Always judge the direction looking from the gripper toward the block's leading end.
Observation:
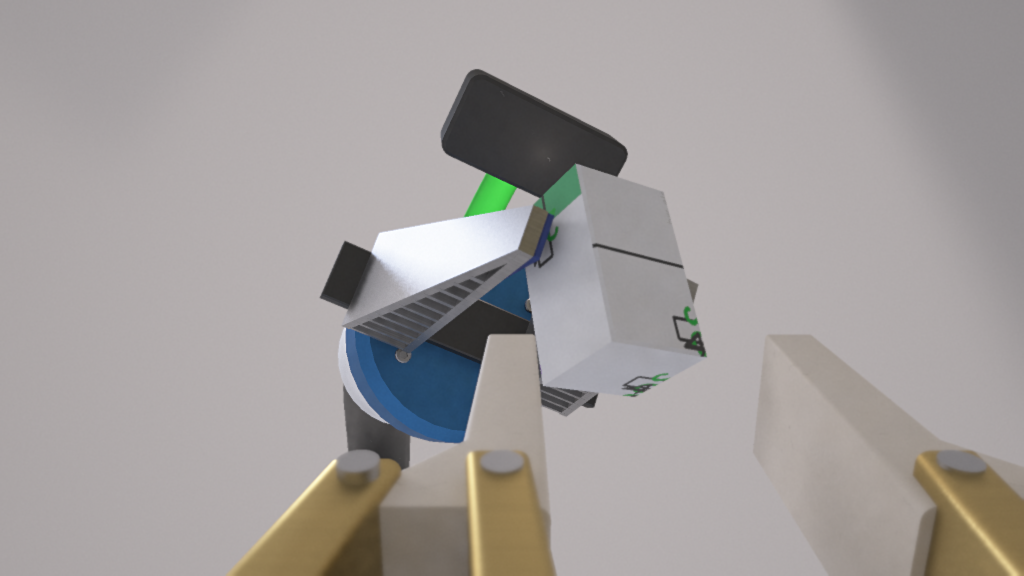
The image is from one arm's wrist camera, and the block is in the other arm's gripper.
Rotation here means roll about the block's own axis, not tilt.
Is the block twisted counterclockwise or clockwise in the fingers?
clockwise
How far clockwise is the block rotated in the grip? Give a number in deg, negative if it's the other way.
19.3
